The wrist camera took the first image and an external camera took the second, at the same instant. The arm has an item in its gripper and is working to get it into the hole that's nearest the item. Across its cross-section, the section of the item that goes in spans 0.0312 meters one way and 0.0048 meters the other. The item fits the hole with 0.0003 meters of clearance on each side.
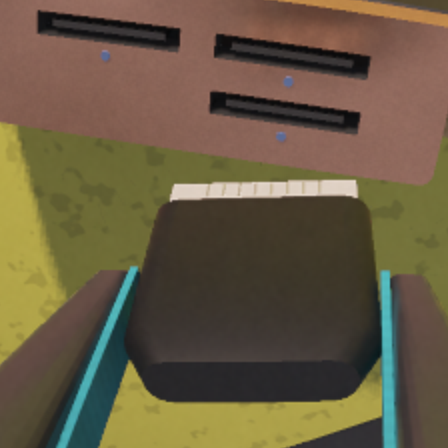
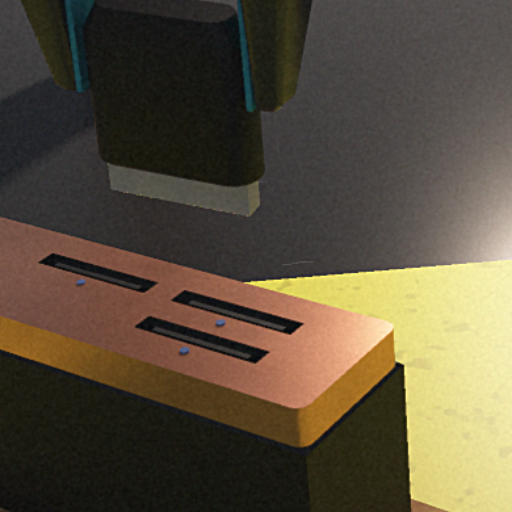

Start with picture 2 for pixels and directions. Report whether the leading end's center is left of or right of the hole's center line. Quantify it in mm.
0 mm

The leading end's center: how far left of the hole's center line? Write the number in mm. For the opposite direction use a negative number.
0

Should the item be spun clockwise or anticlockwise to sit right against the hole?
clockwise

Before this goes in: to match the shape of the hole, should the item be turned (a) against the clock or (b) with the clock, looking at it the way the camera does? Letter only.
b

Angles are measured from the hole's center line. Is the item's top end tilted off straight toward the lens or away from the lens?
Toward the lens, 6 degrees.

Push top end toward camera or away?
away
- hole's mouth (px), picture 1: (284, 112)
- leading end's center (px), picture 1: (265, 192)
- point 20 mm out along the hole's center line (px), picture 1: (273, 157)
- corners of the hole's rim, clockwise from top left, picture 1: (210, 90), (361, 112), (357, 135), (208, 113)
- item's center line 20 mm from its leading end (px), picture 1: (258, 270)
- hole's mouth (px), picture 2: (200, 339)
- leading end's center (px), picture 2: (184, 197)
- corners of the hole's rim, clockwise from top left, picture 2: (133, 327), (149, 315), (270, 351), (255, 364)
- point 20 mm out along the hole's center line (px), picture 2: (191, 254)
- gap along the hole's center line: 33 mm
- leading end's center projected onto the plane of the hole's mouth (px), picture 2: (200, 339)
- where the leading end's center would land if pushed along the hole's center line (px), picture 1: (284, 113)
